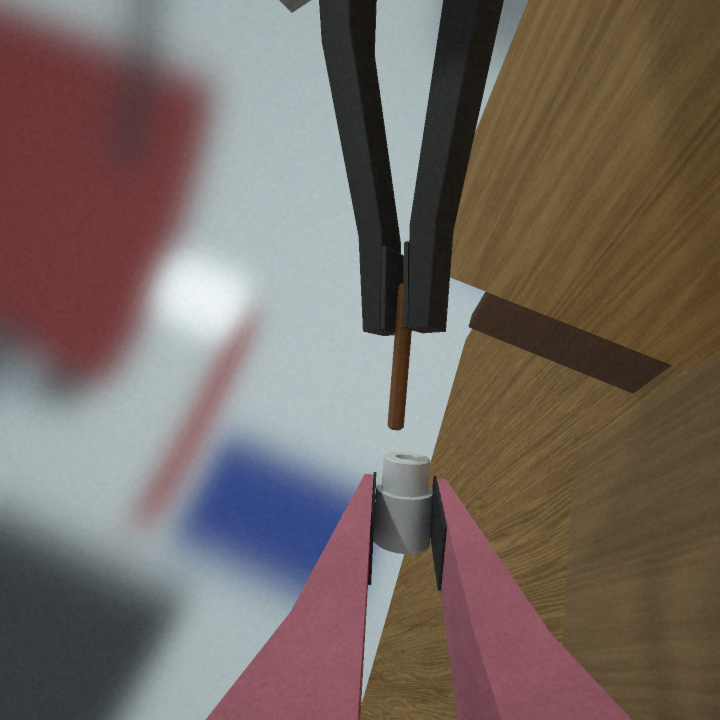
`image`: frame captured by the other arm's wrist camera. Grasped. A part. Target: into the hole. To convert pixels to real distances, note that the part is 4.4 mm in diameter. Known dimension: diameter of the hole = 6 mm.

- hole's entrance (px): [406, 456]
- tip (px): [395, 429]
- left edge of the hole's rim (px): [396, 455]
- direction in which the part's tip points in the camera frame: [-0.08, 1.00, 0.05]
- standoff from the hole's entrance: 8.9 mm
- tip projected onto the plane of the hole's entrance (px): [393, 462]
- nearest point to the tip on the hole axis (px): [408, 425]
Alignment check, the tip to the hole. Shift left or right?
right
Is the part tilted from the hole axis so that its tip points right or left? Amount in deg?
left, 1 degree
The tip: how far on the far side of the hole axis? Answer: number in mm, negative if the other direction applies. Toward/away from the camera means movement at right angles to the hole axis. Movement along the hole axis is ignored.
-7.7
